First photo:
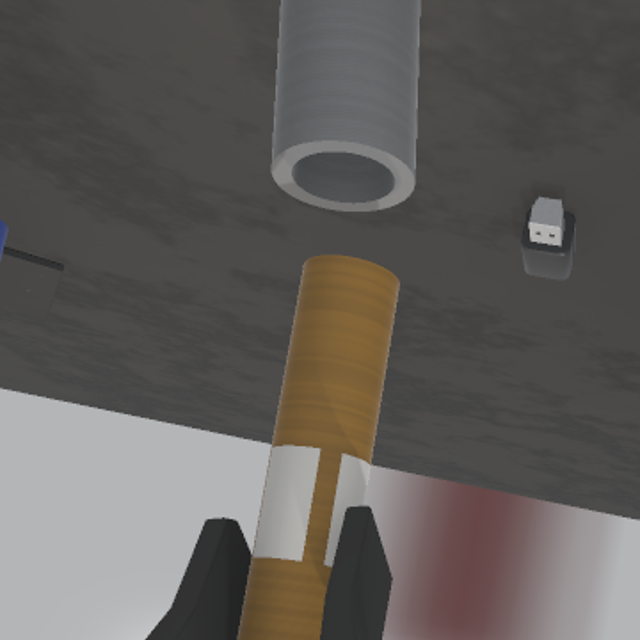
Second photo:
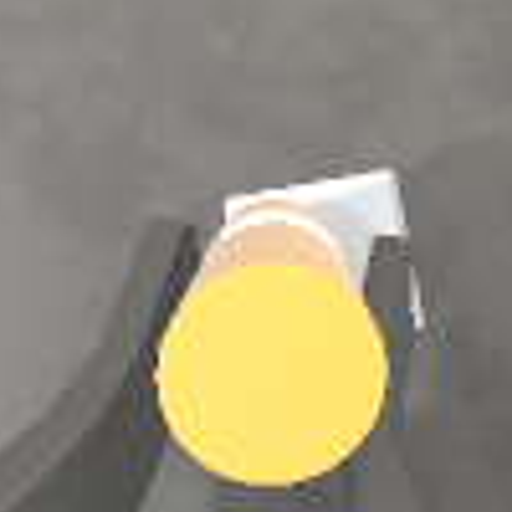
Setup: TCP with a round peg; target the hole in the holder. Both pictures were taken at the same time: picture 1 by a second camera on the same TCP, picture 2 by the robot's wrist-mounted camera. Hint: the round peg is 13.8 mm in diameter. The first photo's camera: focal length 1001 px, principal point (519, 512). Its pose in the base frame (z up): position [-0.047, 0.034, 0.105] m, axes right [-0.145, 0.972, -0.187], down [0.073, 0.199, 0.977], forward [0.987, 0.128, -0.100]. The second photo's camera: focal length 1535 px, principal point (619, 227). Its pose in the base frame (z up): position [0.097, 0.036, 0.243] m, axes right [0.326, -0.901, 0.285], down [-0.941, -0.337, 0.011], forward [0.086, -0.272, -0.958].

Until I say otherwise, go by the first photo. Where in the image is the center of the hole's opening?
(344, 178)
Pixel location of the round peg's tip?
(351, 275)
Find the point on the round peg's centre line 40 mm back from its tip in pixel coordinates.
(305, 549)
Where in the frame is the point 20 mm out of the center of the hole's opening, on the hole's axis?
(338, 313)
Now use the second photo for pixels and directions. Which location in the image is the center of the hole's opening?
(285, 292)
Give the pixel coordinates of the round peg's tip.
(274, 257)
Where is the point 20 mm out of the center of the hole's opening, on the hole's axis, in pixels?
(264, 308)
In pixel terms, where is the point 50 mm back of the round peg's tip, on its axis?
(274, 308)
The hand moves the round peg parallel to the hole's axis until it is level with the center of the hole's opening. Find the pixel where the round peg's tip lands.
(287, 251)
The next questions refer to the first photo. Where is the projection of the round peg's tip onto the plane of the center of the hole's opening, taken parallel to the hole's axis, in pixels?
(355, 196)
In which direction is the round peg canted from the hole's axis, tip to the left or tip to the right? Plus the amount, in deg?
right, 7°
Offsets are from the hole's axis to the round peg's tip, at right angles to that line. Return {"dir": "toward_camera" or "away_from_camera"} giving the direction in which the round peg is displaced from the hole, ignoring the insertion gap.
{"dir": "away_from_camera"}
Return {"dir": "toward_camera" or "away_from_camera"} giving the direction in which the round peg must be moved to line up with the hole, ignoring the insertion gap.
{"dir": "toward_camera"}
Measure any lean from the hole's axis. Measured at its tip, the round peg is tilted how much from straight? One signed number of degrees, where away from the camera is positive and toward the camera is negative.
-2°
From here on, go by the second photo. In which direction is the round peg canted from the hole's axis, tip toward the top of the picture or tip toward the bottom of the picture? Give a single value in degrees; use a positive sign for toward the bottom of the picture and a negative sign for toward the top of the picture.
-1
